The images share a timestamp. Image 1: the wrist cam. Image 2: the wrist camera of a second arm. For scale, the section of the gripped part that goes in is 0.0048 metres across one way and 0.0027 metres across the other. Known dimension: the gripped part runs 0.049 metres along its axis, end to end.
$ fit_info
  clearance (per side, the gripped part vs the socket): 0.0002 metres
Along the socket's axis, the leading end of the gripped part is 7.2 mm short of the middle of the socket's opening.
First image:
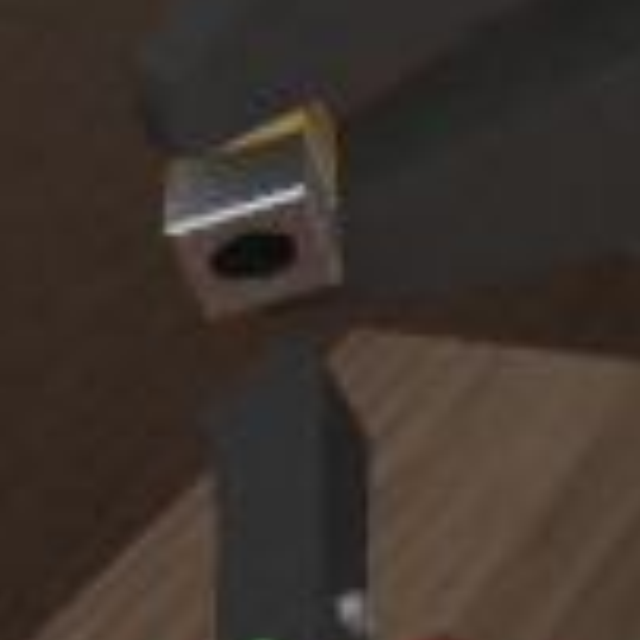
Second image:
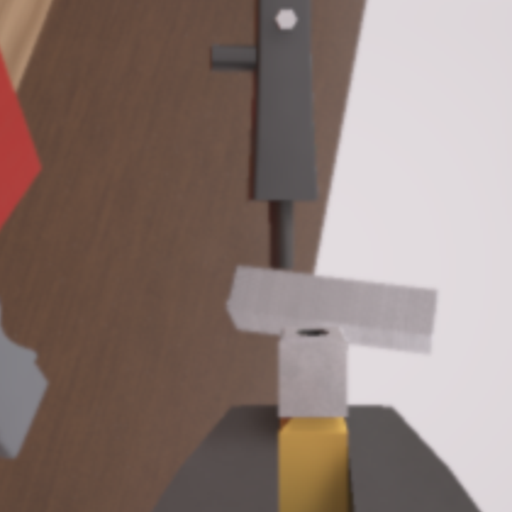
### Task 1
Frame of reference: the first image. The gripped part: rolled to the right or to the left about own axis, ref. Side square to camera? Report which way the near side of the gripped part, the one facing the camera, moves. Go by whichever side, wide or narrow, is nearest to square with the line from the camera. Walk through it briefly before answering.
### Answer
Across its tip, its midline runs from [253, 374] to [323, 344]
Square to the camera, that would run from [249, 360] to [327, 359]
So it's rolled about 26° to the left
So: left

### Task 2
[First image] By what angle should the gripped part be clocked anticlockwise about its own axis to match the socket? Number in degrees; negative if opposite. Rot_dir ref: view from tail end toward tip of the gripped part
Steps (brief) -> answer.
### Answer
Across its tip, its midline runs from [253, 374] to [323, 344]
Matched to the socket, that would run from [251, 370] to [325, 348]
So it's rolled about 8° anticlockwise
So: -8

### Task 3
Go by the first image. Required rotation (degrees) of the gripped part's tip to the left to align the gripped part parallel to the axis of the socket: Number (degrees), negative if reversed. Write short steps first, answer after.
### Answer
Tip at [288, 359]
20 mm back along its center line: [291, 565]
If it were straight, that would be at [291, 565]
The difference has a component of 0.0 px to the left
At about 19.12 px/mm, that's 0.0 / 19.12 = 0.0 mm
Its tail end leans asin(0.0 / 20) = 0° that way
So: 0

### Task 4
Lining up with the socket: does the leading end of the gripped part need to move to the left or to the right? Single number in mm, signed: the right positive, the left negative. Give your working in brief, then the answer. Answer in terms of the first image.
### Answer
Tip at [288, 359], socket at [253, 258]
Gap along the axis ≈ 7.2 mm
Pushed straight in, it lands at [287, 298]
Its miss has a component of 33.8 px to the right
Scale that way ≈ 15.89 px/mm
Offset = 33.8 / 15.89 = 2.1 mm
So: -2.1

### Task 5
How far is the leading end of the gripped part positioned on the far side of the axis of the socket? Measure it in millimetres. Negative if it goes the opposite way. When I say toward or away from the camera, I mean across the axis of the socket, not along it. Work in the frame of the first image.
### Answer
2.9

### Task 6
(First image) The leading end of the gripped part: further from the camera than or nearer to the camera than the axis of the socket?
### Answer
further
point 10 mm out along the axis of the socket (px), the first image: [252, 343]
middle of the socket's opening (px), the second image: [312, 332]
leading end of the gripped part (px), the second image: [281, 268]
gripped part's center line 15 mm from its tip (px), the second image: [281, 129]
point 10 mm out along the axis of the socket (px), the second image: [312, 242]
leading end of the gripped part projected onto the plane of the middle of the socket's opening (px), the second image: [281, 333]
